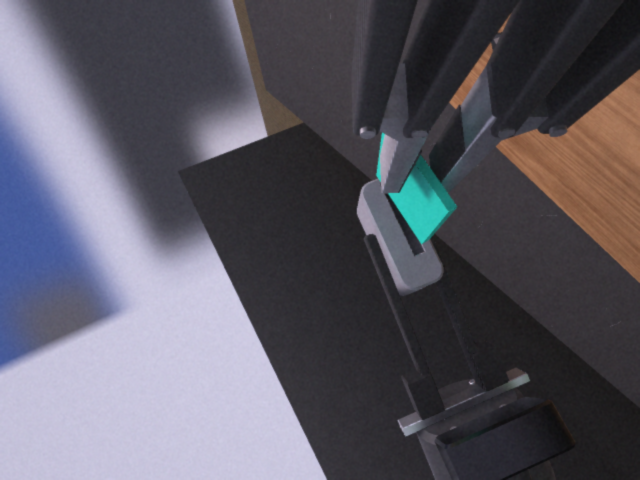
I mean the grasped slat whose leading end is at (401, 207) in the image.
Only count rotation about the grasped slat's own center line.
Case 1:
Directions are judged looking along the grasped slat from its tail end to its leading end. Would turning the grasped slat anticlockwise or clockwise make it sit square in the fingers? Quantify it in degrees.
29° clockwise

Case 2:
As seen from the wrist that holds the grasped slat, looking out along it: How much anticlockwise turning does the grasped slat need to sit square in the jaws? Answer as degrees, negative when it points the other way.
-29

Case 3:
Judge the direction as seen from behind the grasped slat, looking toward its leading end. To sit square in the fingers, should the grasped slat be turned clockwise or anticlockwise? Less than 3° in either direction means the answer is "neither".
Clockwise
